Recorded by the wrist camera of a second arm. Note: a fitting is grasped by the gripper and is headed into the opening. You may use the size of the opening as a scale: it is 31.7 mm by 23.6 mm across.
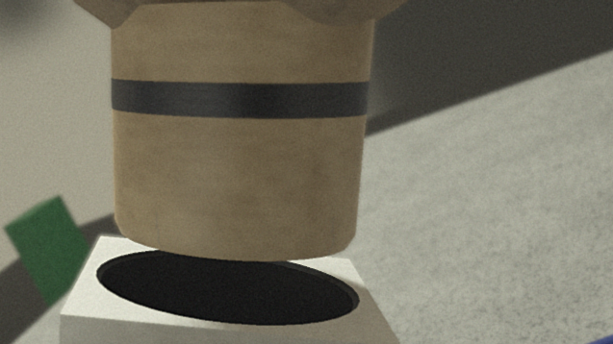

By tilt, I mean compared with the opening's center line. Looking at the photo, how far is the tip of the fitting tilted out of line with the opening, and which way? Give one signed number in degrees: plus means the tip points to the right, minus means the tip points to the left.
5°
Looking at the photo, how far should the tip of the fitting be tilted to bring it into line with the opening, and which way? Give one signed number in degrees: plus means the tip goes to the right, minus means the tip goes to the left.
-5°
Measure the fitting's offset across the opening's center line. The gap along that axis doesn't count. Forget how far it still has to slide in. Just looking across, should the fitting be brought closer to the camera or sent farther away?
closer
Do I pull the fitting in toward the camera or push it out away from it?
Pull it in toward the camera, 3.6 mm.
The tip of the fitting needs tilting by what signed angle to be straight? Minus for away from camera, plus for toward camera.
-2°
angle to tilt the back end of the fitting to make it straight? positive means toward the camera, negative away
+2°
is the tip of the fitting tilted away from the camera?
no
